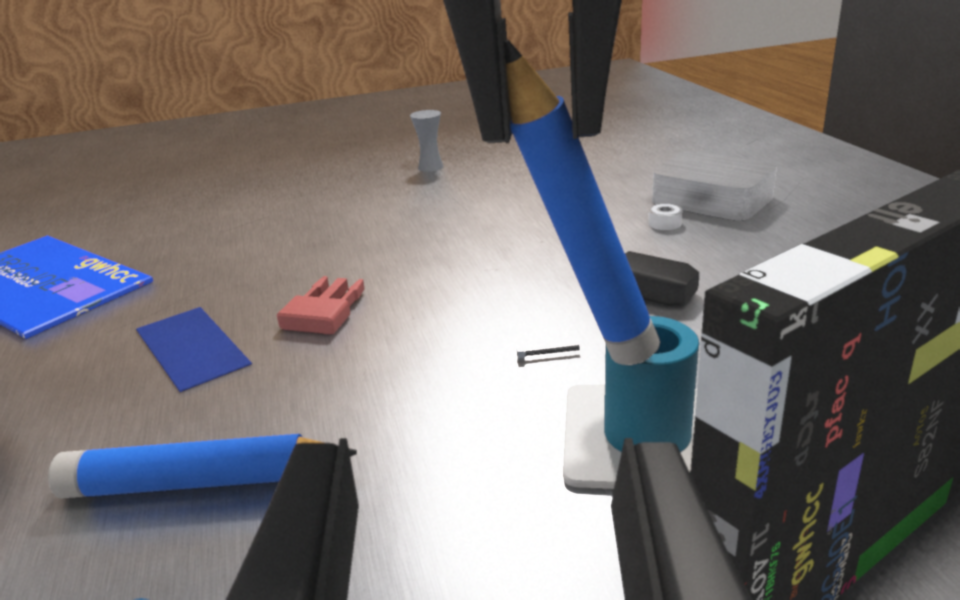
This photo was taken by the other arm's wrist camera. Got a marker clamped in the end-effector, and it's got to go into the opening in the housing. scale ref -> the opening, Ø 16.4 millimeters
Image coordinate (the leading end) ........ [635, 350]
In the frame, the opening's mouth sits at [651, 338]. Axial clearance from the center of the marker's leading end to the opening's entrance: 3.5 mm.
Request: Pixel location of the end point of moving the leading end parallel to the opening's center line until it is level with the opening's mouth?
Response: [635, 360]

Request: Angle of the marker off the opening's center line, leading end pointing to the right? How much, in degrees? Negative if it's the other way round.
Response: 19

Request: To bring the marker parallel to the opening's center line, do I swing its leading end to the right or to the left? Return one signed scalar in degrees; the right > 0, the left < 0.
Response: -19

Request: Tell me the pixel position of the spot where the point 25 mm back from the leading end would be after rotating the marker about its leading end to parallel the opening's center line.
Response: [638, 272]

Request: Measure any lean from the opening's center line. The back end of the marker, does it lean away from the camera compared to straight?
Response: No

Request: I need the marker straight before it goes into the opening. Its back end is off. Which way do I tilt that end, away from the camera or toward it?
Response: Away from the camera.

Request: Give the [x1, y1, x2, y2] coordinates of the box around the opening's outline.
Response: [624, 324, 679, 352]

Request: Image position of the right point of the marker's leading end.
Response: [656, 345]

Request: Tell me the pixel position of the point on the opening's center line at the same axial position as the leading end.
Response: [652, 328]

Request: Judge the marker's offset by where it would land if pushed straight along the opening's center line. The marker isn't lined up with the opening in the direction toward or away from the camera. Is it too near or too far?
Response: Too near

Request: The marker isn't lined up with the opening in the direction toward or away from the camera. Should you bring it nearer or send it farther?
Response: Farther

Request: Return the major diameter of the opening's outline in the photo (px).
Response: 56

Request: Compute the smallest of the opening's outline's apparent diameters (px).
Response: 28

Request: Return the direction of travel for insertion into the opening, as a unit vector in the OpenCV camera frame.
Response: [0.07, 0.88, 0.47]

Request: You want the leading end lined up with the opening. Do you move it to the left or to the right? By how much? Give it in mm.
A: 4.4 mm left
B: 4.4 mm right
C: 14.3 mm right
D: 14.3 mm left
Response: B

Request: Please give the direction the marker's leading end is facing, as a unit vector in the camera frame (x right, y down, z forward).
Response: [0.41, 0.78, 0.47]
